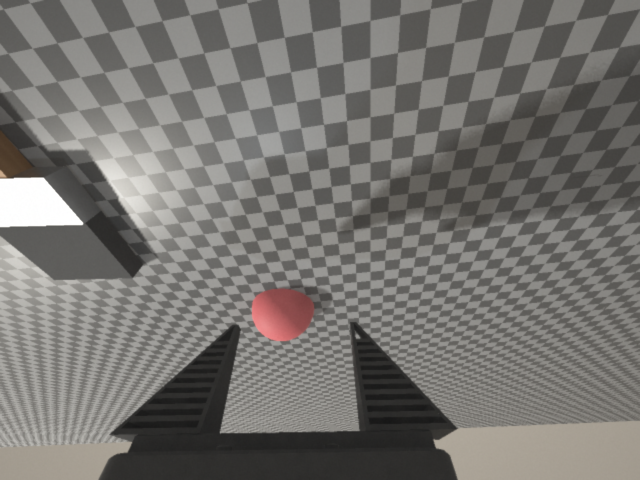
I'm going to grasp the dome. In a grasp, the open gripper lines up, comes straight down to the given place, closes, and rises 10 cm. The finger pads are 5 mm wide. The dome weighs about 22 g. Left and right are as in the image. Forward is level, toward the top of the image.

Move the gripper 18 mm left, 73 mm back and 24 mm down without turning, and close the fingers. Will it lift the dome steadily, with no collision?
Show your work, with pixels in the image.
Open fingertips: (245, 345) and (316, 343)
Their height above the table: 24 mm
Way in: clear.
Between the pads: nothing. They close 2 mm short of it.
Answer: No.

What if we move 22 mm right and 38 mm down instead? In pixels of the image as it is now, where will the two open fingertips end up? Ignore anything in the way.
(288, 272) and (377, 270)

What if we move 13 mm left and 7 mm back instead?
(218, 333) and (324, 331)
